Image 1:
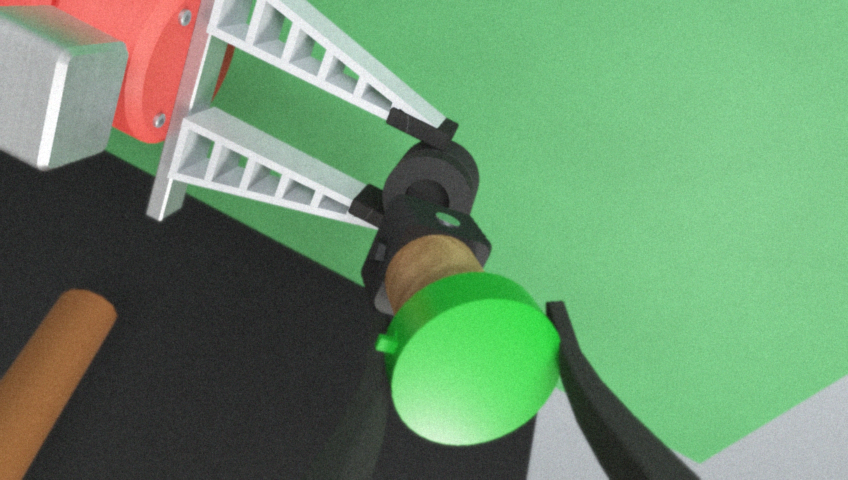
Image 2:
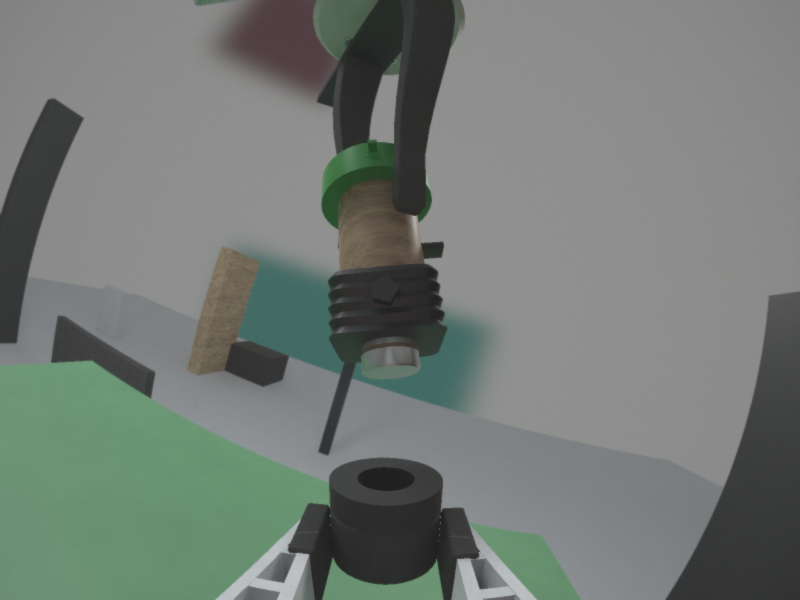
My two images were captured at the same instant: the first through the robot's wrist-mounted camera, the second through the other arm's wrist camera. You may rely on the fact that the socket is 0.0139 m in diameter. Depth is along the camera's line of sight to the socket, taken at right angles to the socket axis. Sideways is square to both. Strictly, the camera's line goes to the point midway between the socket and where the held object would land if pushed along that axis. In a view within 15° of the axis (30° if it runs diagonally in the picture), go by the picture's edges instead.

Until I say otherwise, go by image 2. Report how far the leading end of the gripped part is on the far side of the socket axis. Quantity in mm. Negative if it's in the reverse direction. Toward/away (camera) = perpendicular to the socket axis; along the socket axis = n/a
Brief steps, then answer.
Image 2: tip at [391, 372], socket at [386, 478]
Image 1: tip at [412, 238], socket at [426, 200]
Let g be the gap along the axis, d the offset away from image 2's camera, and s the offset to the right in image 2
s ≈ 0.8 mm
In image 2 it looks 24.2 mm out along the axis: 0.9 g + 0.43 d = 24.2
In image 1 it looks 1.3 mm across the axis (right is positive): 1.0 d + 0.04 s = 1.3
Solving: g = 26.3 mm, d = 1.3 mm
Answer: 1.3
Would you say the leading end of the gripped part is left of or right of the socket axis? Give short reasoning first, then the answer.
Tip at [391, 372], socket at [386, 478]
Gap along the axis ≈ 26.2 mm
Pushed straight in, it lands at [389, 476]
Its miss has a component of 3.2 px right
Scale that way ≈ 4.12 px/mm
Offset = 3.2 / 4.12 = 0.8 mm
Answer: right
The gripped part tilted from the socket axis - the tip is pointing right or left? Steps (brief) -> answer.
Tip at [391, 372]
50 mm back along its center line: [376, 204]
If it were straight, that would be at [396, 166]
The difference has a component of 20.5 px left
At about 3.7 px/mm, that's 20.5 / 3.7 = 5.5 mm
Its rear end leans asin(5.5 / 50) = 6° that way, so its tip points right
Answer: right
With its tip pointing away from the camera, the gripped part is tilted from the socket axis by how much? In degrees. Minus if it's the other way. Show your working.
If it were straight, the gripped part would be seen about 81° from end-on
It's seen about 104° from end-on
Its rear end leans 104 - 81 = 23° farther from the camera, so its tip points closer to the camera
Answer: -23
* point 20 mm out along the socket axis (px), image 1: [413, 225]
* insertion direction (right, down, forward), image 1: [0.18, -0.39, 0.90]
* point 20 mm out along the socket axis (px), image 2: [387, 399]
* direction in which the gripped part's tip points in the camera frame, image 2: [0.10, 0.91, -0.41]
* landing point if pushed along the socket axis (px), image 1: [429, 205]
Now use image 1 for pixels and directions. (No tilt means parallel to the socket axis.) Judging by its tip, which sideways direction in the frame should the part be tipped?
Right
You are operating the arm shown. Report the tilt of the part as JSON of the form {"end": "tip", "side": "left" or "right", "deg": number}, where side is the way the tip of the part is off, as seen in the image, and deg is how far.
{"end": "tip", "side": "left", "deg": 22}
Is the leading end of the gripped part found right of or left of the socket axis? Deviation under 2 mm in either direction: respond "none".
none
